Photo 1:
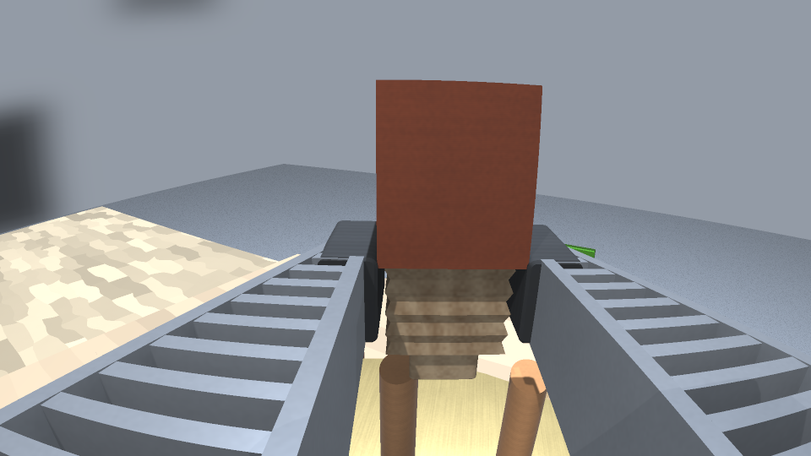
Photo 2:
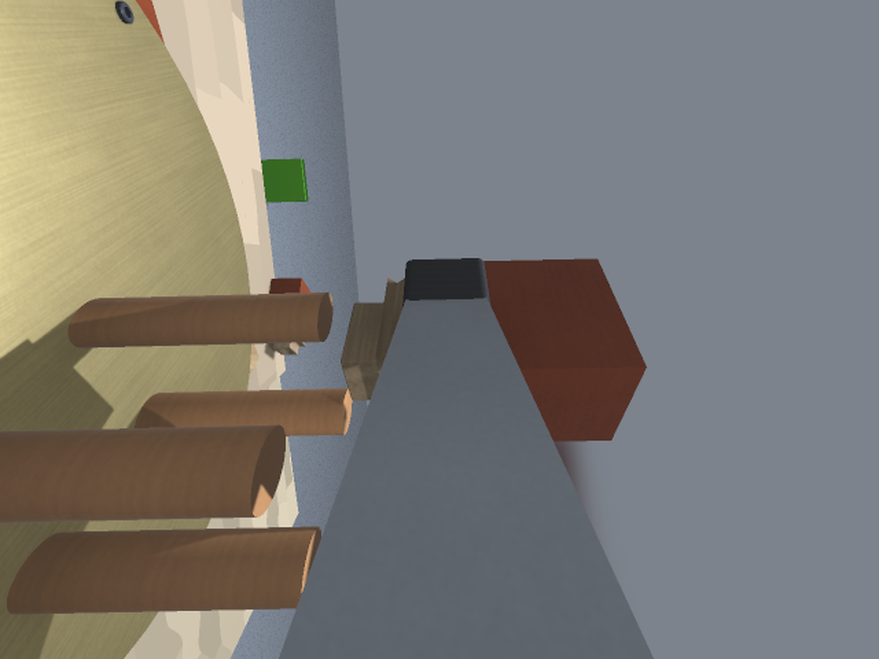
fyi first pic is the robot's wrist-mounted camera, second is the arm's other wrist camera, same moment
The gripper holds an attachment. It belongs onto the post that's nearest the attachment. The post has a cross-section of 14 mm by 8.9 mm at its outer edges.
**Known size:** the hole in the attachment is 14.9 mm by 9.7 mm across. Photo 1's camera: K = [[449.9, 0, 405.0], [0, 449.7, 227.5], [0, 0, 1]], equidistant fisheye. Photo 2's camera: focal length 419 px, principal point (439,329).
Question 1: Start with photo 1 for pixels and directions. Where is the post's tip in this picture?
(399,366)
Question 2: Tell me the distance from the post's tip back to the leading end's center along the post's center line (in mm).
5 mm
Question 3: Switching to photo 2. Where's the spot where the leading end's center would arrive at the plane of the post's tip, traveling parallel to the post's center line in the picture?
(332,351)
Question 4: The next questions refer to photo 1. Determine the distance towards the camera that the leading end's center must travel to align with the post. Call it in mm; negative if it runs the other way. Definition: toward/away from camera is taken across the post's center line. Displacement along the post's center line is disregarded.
-2
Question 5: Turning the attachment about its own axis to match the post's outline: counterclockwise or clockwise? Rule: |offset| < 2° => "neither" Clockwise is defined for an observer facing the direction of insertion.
Clockwise
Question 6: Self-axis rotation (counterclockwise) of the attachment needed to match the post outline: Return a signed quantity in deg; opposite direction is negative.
-8
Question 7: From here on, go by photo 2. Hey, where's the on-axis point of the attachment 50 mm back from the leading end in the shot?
(572,347)
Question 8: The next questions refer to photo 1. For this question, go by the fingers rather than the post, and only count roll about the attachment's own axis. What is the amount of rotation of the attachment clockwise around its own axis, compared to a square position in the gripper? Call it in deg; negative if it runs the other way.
0
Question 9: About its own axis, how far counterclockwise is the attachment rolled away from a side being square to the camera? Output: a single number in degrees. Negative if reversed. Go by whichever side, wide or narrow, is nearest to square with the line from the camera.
5
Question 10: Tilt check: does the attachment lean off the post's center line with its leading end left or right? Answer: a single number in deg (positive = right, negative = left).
0
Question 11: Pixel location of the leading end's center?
(440,354)
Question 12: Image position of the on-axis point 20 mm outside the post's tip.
(400,287)
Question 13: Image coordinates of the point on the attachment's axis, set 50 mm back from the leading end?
(450,120)
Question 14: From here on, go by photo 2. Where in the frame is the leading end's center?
(352,350)
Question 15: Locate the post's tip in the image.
(325,316)
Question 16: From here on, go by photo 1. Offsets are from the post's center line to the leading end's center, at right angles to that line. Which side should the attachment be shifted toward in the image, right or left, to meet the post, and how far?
Left, 9 mm
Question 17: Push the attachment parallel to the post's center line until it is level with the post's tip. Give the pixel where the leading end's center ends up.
(439,371)
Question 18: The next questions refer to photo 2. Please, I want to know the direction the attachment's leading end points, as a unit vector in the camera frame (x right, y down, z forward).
[-1.00, 0.02, 0.03]
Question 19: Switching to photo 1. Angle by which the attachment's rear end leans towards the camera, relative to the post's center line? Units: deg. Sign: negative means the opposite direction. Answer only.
1
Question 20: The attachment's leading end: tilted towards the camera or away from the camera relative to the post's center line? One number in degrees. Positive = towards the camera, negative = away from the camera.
-1
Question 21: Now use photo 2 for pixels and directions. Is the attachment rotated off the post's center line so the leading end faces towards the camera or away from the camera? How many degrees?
Away, 1°
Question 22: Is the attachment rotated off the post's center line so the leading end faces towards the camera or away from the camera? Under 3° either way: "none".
none
